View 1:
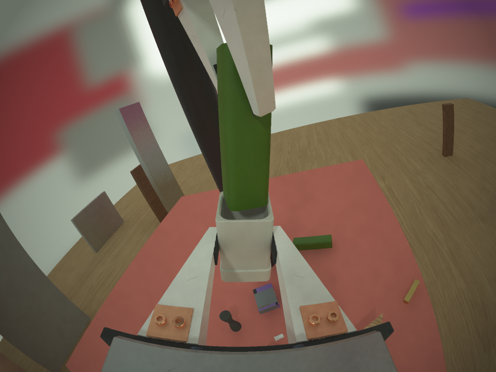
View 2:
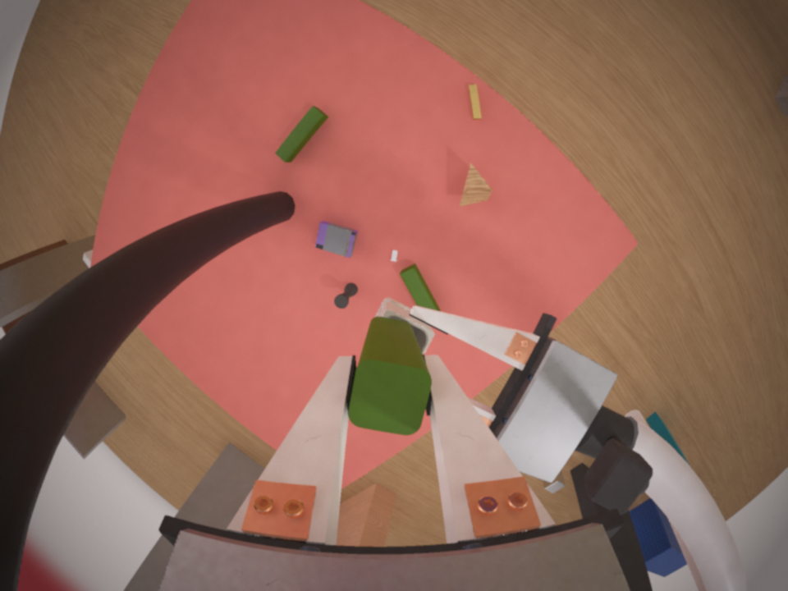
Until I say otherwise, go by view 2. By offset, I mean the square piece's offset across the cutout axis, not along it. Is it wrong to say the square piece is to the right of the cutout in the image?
Yes

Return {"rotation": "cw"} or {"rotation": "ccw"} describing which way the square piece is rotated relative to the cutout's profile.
{"rotation": "ccw"}

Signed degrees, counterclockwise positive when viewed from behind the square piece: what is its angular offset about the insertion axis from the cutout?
+15

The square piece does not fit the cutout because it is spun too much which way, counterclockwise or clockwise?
counterclockwise

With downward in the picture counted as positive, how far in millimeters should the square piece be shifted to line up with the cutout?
+3 mm

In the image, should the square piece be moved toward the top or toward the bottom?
Bottom

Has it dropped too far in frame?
No

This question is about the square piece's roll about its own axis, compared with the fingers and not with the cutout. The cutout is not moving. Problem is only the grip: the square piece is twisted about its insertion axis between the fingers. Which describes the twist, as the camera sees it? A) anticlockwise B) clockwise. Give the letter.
B

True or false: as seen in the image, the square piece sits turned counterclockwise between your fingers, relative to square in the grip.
False
